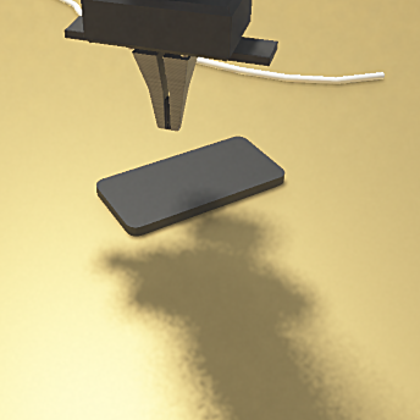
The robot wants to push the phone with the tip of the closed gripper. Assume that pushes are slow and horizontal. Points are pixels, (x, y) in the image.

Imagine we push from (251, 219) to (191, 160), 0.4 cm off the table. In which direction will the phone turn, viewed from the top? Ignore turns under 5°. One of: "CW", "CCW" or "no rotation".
CCW
